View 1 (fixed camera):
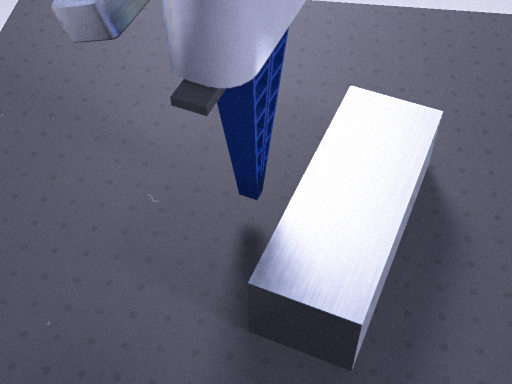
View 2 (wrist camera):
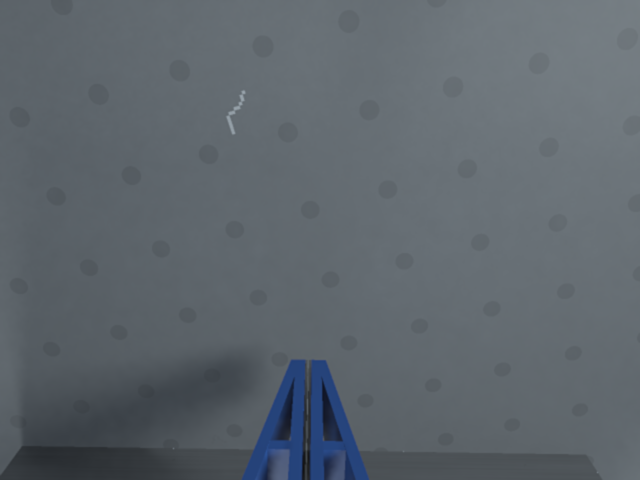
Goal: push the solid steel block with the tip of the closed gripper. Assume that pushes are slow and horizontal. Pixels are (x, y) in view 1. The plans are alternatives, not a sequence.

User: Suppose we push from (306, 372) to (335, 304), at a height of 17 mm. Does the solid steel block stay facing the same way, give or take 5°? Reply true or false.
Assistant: true

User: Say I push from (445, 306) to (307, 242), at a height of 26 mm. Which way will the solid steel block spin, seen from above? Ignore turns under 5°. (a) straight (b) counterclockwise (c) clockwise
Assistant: c

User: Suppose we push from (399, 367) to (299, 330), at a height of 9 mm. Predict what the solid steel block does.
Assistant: It slides, and turns clockwise by about 20° (seen from above).

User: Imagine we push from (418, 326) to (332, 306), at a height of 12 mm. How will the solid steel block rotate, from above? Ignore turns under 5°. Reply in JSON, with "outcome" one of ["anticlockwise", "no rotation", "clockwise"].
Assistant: {"outcome": "clockwise"}

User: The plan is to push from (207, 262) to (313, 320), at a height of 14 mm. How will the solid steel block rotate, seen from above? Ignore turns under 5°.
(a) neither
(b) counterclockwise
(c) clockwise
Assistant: b

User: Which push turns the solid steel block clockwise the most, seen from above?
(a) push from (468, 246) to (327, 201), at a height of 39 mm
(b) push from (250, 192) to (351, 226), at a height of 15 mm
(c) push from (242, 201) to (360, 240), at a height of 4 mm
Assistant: (a)

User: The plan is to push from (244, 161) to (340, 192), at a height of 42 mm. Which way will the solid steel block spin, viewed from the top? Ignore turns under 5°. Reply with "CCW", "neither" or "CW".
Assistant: neither

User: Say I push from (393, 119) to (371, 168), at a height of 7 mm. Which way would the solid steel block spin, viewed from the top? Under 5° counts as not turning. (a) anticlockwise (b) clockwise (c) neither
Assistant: c
